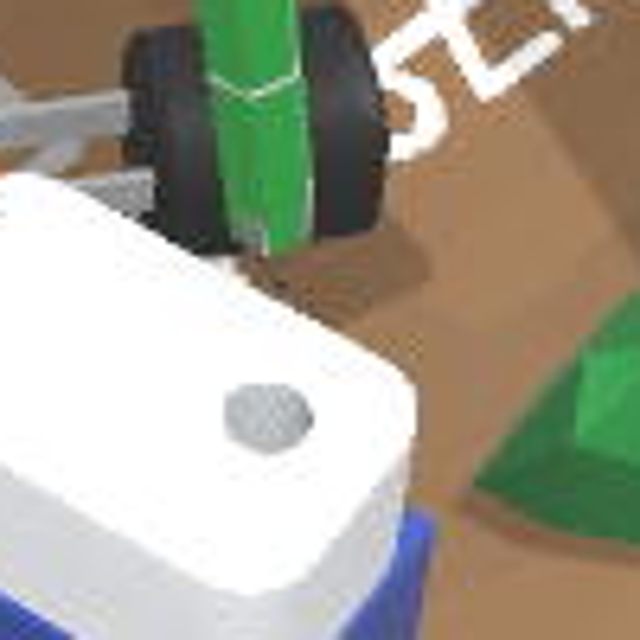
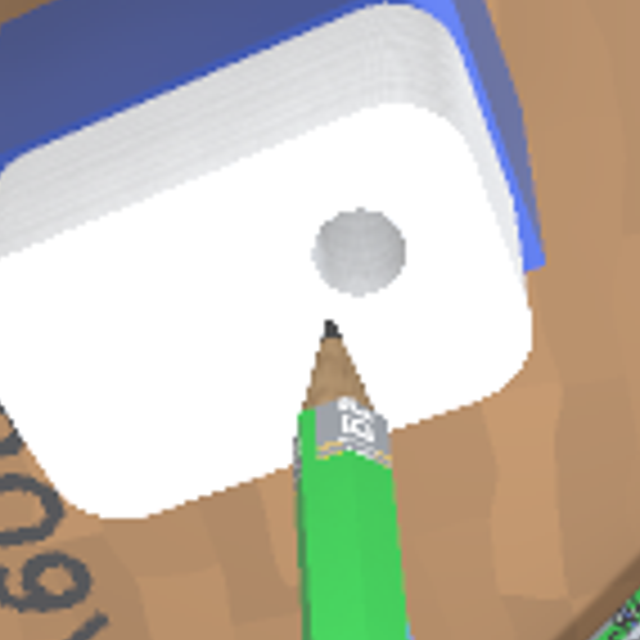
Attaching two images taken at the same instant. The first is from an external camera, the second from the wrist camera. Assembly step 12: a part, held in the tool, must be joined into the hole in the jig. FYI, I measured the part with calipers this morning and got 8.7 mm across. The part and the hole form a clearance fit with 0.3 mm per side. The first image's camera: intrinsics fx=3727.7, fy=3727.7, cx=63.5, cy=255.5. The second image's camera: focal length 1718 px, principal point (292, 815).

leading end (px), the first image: (280, 288)
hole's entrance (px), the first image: (266, 416)
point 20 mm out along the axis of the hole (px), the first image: (280, 292)
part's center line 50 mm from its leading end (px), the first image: (247, 2)
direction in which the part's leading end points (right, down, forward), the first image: [0.11, 0.49, 0.86]
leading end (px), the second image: (329, 321)
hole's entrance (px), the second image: (359, 253)
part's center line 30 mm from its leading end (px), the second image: (350, 581)
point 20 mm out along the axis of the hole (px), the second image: (360, 367)
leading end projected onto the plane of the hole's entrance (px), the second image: (331, 231)
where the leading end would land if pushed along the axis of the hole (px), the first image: (269, 388)
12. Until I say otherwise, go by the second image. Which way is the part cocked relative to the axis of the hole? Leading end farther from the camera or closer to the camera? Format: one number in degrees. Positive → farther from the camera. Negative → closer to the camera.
-11
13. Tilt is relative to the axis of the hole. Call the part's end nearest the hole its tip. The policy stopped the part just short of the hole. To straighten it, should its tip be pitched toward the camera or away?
Its tip should be pitched away from the camera.
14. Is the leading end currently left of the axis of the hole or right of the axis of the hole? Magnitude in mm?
left, 3 mm
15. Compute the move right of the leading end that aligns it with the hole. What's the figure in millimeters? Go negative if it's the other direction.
3
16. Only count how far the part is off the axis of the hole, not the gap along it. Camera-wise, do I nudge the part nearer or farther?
farther
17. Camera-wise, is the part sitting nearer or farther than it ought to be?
nearer
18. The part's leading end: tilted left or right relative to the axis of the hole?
left
